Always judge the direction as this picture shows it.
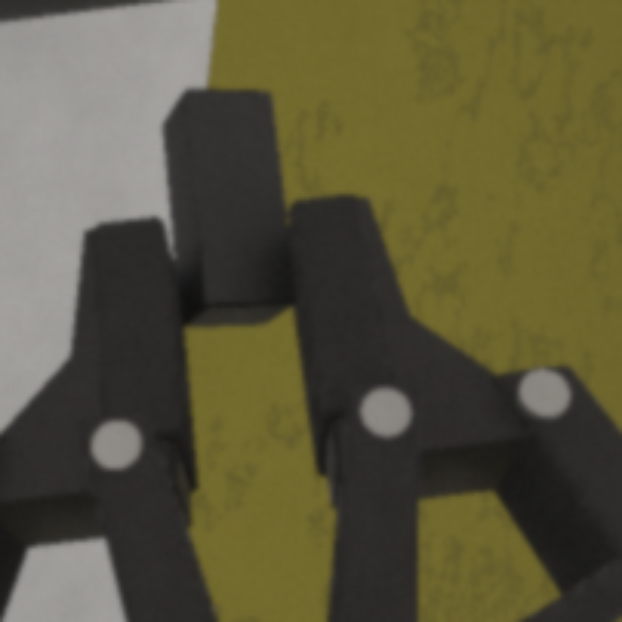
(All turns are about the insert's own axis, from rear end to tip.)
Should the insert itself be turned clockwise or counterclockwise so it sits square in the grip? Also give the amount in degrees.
20 degrees counterclockwise
